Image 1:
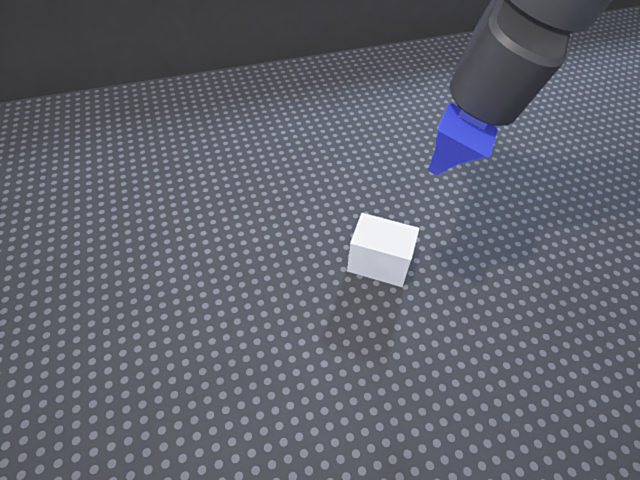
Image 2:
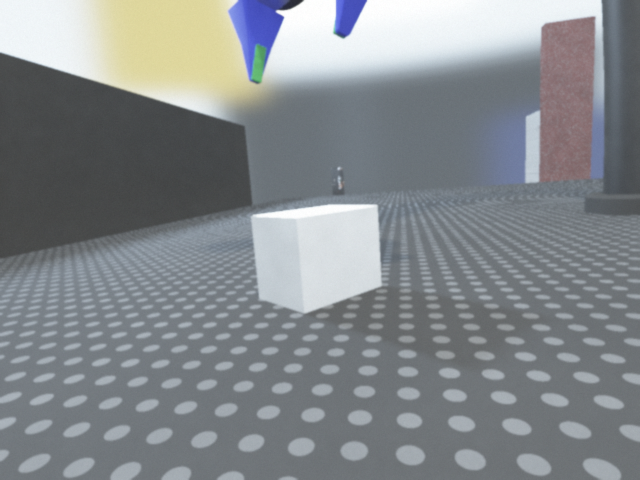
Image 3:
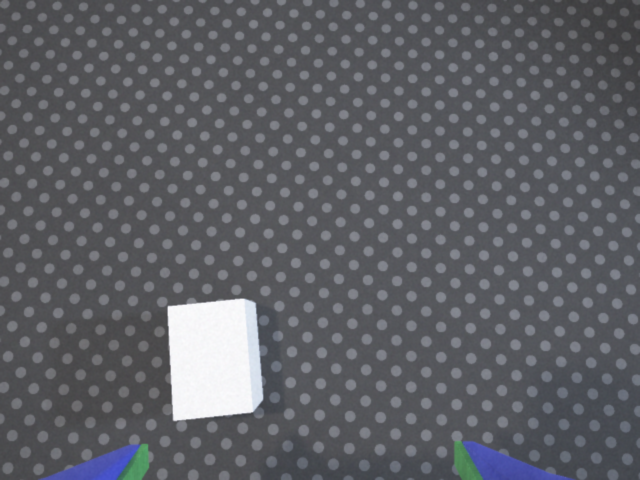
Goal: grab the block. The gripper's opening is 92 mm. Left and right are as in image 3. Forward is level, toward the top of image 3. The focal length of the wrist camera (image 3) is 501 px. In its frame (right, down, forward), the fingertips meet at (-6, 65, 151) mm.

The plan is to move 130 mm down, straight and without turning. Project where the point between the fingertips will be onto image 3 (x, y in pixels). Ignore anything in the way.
(310, 396)

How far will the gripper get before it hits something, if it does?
About 87 mm
